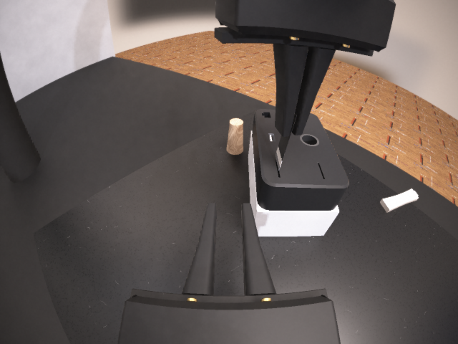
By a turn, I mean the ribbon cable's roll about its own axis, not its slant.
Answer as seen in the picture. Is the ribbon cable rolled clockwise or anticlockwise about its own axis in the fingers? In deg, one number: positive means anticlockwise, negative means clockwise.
-16
